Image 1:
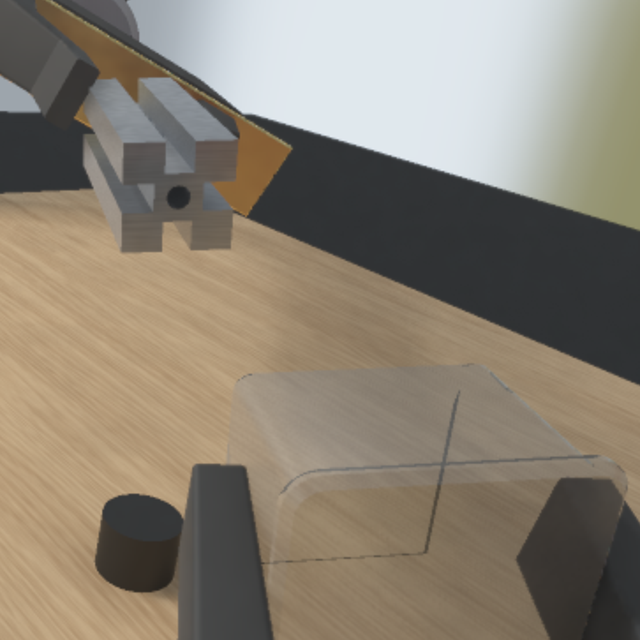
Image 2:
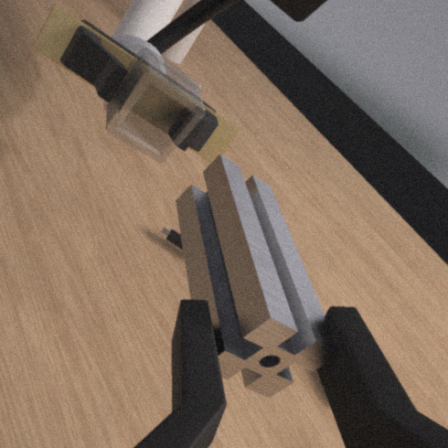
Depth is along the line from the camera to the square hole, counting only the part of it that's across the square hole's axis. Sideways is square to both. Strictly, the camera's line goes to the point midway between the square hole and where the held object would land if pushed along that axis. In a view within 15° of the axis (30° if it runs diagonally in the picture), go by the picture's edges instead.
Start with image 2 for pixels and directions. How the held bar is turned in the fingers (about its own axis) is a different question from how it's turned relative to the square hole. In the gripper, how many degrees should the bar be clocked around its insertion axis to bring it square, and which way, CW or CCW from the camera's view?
31° CCW

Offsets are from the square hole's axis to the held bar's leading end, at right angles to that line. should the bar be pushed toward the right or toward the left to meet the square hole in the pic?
toward the left

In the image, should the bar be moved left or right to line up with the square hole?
Left

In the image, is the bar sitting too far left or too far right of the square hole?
Right

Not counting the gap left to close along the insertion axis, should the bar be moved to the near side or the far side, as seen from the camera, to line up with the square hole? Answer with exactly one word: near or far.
far
